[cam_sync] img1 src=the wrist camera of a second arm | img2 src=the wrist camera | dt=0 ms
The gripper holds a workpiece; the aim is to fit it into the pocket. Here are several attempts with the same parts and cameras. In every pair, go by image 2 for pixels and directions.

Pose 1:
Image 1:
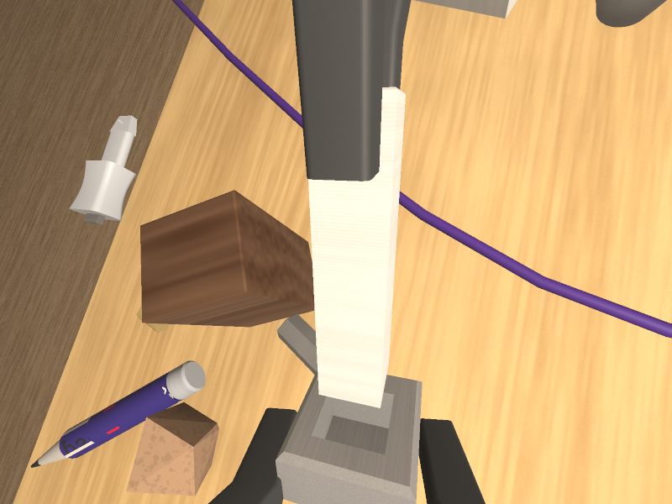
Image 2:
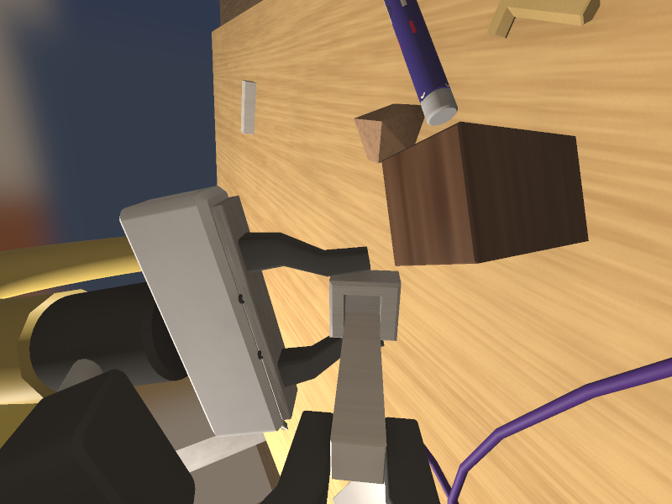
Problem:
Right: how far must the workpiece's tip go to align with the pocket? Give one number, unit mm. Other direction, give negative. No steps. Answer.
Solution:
0.0
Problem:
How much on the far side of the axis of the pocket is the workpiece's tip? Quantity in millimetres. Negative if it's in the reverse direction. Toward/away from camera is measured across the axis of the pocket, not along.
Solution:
0.0
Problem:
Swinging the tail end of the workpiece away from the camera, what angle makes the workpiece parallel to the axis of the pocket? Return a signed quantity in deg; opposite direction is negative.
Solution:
0
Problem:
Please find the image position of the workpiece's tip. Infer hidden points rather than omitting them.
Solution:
x=361, y=326

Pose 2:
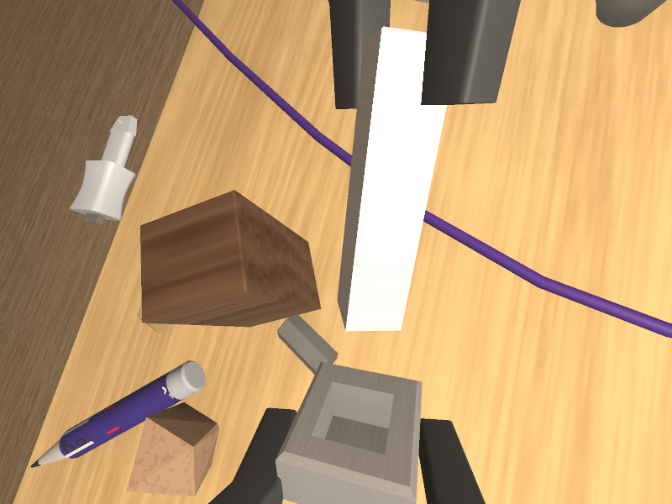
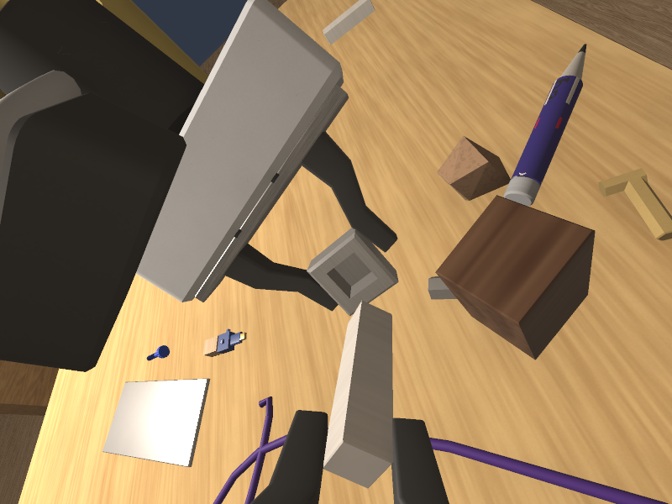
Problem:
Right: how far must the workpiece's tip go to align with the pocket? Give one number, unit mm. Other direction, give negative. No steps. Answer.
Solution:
-9.1
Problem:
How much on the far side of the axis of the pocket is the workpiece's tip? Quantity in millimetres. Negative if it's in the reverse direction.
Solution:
10.1
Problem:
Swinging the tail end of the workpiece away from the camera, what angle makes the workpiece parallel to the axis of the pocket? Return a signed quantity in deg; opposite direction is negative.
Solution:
-5
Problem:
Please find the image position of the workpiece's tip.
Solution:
x=369, y=318
